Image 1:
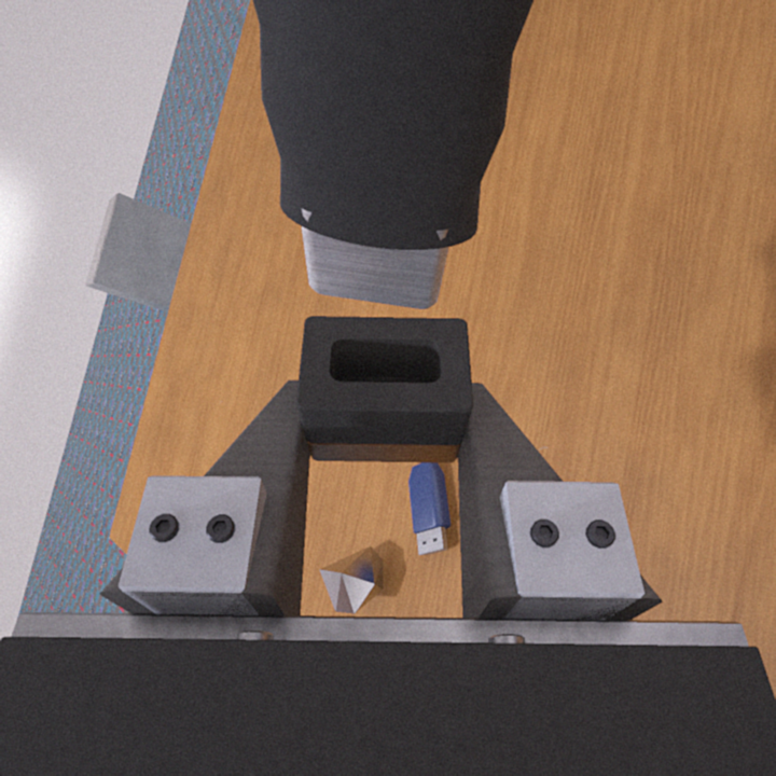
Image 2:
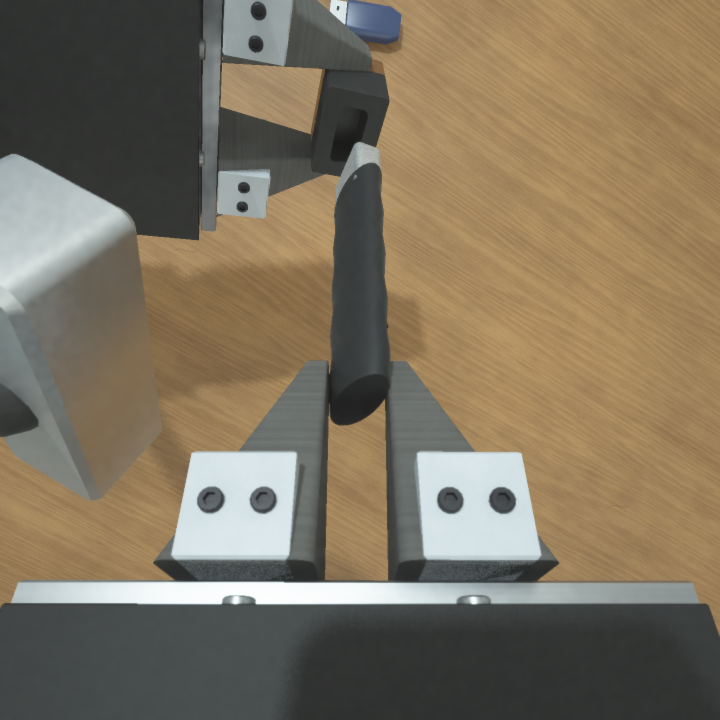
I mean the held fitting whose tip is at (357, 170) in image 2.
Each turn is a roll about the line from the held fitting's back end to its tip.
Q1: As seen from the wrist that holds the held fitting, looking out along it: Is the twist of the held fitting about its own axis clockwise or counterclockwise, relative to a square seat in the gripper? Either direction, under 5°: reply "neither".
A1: Clockwise
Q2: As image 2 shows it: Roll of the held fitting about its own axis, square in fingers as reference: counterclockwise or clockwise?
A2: Clockwise
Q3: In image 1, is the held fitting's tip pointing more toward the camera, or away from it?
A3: Away
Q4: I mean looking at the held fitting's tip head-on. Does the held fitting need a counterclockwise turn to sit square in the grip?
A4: No
